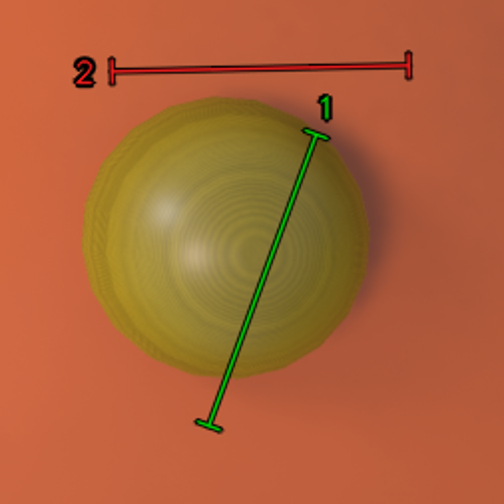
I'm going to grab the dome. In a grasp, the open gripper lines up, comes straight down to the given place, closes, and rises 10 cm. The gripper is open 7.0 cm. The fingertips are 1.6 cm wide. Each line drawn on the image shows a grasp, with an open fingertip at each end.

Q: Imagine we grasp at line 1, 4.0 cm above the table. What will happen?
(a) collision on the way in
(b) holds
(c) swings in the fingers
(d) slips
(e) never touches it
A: e
